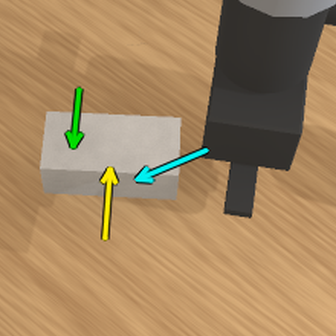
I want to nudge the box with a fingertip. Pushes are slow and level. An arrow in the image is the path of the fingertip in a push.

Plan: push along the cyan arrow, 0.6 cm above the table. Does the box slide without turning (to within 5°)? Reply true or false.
false
